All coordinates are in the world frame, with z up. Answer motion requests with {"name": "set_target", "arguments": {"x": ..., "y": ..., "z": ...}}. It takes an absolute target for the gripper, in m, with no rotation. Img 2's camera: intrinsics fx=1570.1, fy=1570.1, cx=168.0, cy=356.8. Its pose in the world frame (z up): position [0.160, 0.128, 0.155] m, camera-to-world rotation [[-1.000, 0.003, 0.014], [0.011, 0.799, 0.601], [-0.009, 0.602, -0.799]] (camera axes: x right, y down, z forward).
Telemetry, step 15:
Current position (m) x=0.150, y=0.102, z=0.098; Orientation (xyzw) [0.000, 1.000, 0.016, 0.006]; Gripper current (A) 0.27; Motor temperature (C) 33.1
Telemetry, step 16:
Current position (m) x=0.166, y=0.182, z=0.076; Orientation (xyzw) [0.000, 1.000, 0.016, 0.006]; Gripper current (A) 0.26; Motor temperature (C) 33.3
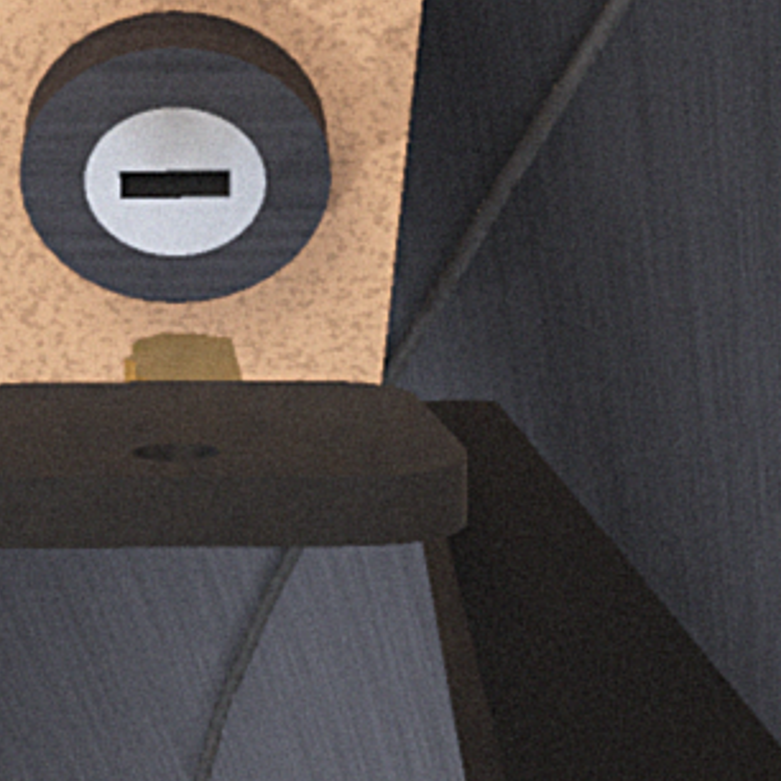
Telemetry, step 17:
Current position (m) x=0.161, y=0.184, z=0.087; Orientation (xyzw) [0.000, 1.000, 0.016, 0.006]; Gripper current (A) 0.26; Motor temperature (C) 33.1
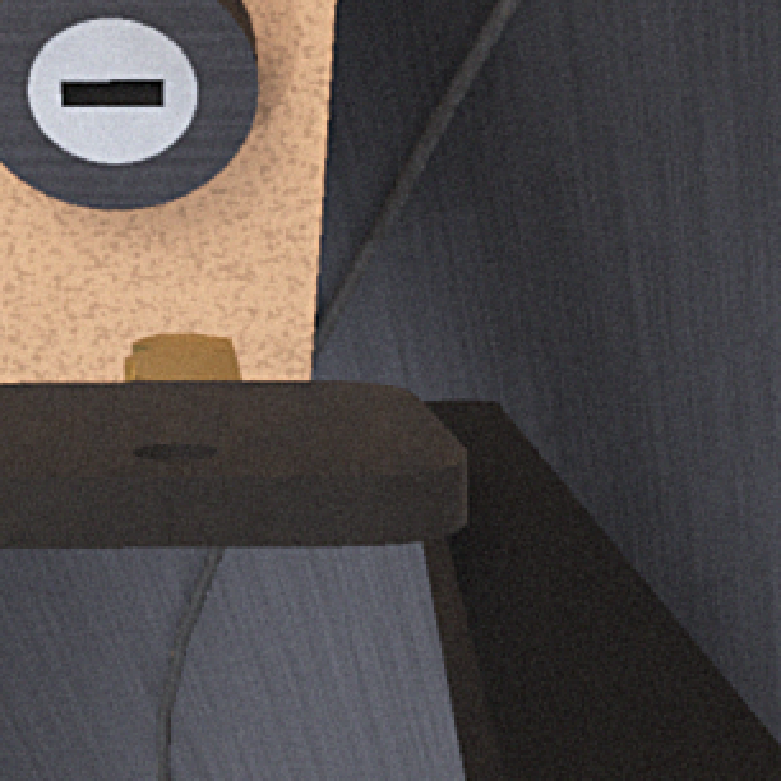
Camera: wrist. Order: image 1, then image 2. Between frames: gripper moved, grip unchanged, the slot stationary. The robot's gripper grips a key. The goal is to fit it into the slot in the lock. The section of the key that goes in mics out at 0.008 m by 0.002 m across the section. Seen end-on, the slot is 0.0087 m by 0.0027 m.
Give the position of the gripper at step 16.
x=0.166, y=0.182, z=0.076
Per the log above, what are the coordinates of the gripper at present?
x=0.161, y=0.184, z=0.087
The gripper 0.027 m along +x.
{"name": "set_target", "arguments": {"x": 0.188, "y": 0.184, "z": 0.087}}
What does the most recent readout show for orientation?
[0.000, 1.000, 0.016, 0.006]
